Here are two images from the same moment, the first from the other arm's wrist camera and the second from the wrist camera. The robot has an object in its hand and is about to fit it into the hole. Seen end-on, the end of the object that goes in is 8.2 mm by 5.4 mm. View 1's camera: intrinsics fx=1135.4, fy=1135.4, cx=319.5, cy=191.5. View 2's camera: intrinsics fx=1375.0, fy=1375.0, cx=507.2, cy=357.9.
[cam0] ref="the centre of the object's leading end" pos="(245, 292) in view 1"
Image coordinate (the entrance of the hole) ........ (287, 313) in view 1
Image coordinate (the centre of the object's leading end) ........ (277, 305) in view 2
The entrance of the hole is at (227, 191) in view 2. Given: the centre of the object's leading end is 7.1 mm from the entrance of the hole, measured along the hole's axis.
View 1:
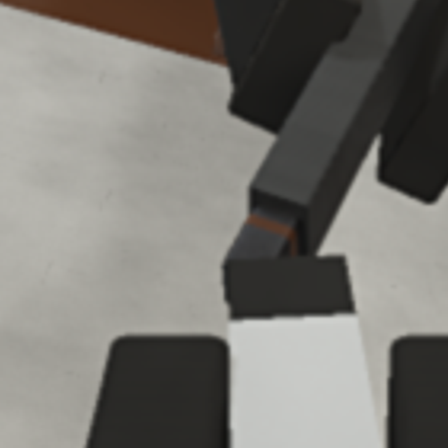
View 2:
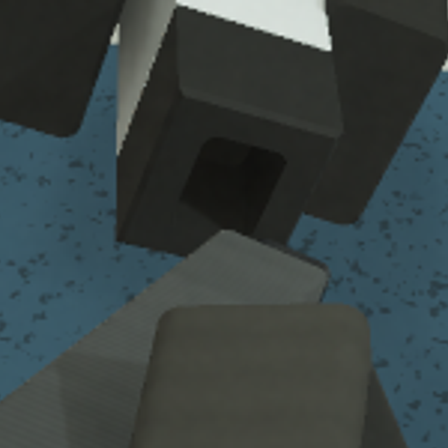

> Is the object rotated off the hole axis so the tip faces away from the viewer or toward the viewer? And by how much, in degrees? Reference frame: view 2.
away, 30°

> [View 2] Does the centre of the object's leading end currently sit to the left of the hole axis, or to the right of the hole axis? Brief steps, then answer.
Tip at (277, 305), hole at (227, 191)
Gap along the axis ≈ 7.1 mm
Pushed straight in, it lands at (270, 231)
Its miss has a component of 39.0 px to the right
Scale that way ≈ 15.06 px/mm
Offset = 39.0 / 15.06 = 2.6 mm
So: right

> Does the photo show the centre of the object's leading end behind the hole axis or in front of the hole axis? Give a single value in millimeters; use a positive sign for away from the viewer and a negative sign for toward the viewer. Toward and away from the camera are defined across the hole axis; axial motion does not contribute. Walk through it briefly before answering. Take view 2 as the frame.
View 2: tip at (277, 305), hole at (227, 191)
View 1: tip at (245, 292), hole at (287, 313)
Let g be the gap along the axis, d the offset away from view 2's camera, and s the offset to the right in view 2
s ≈ 2.6 mm
In view 2 it looks 7.4 mm out along the axis: 0.65 g + 0.76 d - 0.02 s = 7.4
In view 1 it looks 2.6 mm out along the axis: 0.61 g - 0.71 d + 0.35 s = 2.6
Solving: g = 7.1 mm, d = 3.7 mm
So: 3.7

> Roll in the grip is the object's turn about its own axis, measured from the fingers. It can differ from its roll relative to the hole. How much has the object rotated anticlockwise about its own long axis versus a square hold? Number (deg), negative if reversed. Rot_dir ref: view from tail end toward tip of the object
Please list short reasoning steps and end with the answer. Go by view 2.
Across its tip, its midline runs from (240, 289) to (313, 320)
Square in the fingers, that would run from (238, 303) to (315, 306)
So it's rolled about 23° clockwise
So: -23

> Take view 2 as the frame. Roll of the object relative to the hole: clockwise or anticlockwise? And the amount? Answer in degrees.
anticlockwise, 4°

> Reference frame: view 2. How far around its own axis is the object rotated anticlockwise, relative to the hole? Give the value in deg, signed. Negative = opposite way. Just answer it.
4
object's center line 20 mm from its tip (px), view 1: (320, 153)
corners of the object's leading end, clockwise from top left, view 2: (259, 236), (333, 267), (294, 371), (222, 341)
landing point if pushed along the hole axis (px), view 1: (247, 336)

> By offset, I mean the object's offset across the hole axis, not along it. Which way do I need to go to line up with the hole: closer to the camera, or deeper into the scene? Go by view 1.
Closer to the camera.
